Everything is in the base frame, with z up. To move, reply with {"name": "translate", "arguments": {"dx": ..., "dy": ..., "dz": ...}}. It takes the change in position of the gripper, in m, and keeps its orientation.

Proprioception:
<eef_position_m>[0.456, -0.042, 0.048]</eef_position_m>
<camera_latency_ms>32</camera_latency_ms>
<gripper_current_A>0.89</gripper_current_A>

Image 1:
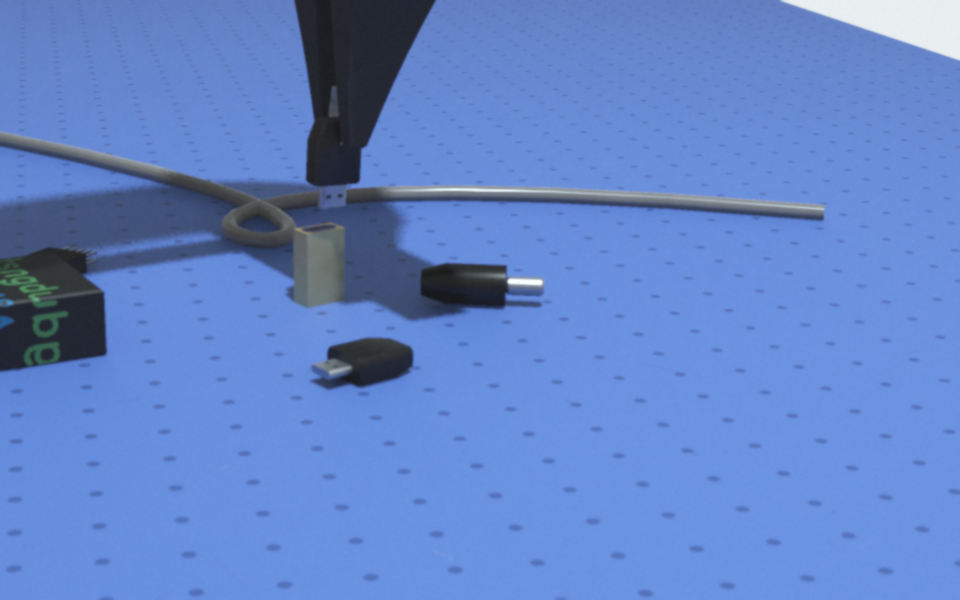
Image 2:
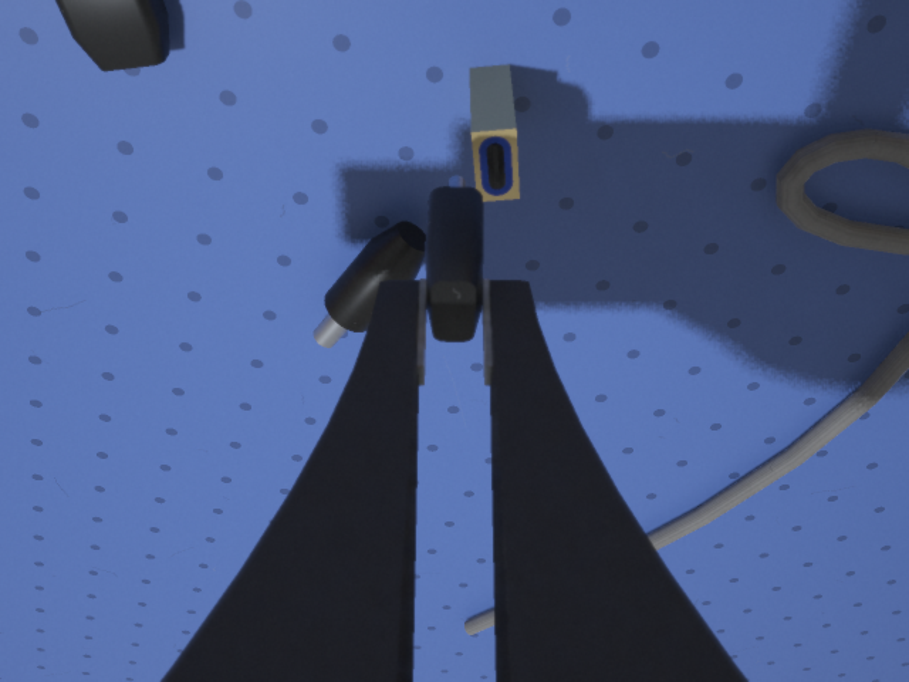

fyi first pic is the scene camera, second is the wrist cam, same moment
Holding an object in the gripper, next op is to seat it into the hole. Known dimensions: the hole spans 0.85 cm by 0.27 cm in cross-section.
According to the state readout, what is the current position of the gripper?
[0.456, -0.042, 0.048]
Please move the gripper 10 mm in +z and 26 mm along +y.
{"name": "translate", "arguments": {"dx": 0.000, "dy": 0.026, "dz": 0.010}}
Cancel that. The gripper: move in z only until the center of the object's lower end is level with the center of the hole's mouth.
{"name": "translate", "arguments": {"dx": 0.000, "dy": 0.000, "dz": -0.008}}
